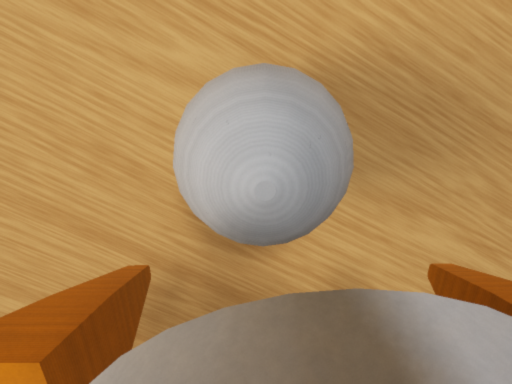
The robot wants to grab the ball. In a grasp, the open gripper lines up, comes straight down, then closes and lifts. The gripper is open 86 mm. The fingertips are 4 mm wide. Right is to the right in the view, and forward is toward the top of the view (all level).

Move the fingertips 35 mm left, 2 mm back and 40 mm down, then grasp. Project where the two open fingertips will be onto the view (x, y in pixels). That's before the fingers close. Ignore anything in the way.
[97, 217] and [297, 216]

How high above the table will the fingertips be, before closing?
31 mm

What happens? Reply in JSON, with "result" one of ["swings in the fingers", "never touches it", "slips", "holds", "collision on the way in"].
{"result": "collision on the way in"}

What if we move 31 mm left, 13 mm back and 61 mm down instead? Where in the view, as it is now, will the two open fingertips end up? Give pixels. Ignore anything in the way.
[130, 216] and [300, 215]
